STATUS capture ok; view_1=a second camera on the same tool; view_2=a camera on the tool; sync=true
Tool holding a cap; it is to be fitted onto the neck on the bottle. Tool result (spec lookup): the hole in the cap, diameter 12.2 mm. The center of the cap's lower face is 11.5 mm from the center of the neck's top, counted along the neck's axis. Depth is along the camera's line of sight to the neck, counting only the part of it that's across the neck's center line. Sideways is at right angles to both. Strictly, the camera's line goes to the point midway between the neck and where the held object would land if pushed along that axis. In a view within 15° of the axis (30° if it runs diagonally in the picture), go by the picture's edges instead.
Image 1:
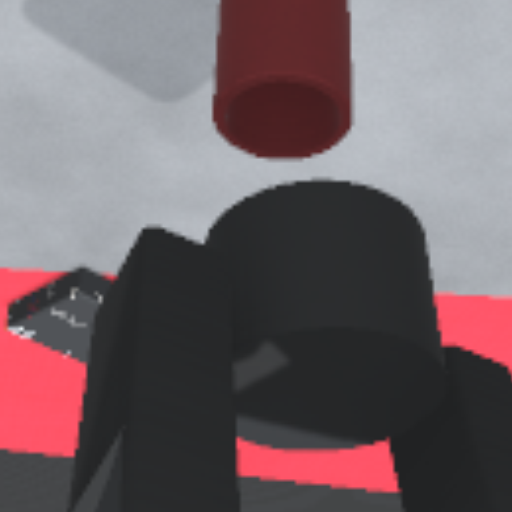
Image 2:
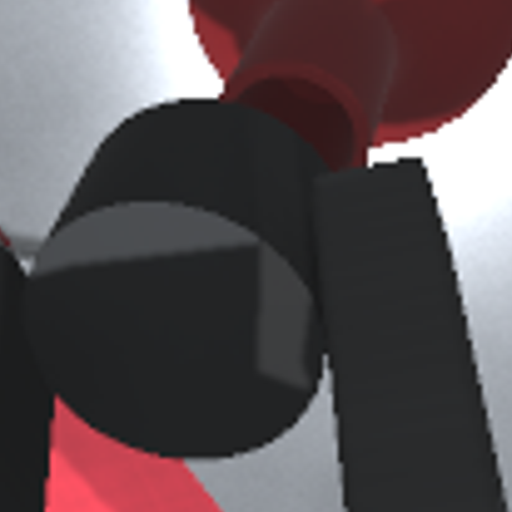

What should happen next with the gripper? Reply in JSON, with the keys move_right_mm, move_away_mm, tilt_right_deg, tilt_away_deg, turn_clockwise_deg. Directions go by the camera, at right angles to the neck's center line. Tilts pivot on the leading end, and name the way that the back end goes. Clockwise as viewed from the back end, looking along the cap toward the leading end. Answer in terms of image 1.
{"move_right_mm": -2.5, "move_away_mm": -1.5, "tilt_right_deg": -2, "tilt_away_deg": 5, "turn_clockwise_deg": 0}
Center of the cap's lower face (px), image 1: (314, 249)
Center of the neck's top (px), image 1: (283, 119)
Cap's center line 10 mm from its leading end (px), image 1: (322, 363)
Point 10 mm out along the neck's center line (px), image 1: (281, 221)
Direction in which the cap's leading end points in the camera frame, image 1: [-0.05, -0.74, 0.67]
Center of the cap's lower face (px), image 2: (212, 215)
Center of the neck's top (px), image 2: (288, 138)
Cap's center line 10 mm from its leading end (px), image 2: (179, 309)
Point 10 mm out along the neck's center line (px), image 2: (262, 200)
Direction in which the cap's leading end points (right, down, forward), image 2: [0.21, -0.35, 0.91]
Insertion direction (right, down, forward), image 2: [0.24, -0.26, 0.93]
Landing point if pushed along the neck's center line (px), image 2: (248, 143)
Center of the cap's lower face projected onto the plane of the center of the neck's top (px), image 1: (313, 131)

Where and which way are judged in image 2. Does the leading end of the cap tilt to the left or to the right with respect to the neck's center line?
Left

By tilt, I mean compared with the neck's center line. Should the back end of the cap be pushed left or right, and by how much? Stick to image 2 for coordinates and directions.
Left, 3°

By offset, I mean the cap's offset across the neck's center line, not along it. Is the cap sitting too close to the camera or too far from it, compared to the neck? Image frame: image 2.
Too far

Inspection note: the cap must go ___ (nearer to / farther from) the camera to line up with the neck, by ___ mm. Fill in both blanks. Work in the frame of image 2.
Nearer to, 1.7 mm

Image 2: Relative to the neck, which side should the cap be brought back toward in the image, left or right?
Right

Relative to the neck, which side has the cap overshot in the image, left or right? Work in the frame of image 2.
Left
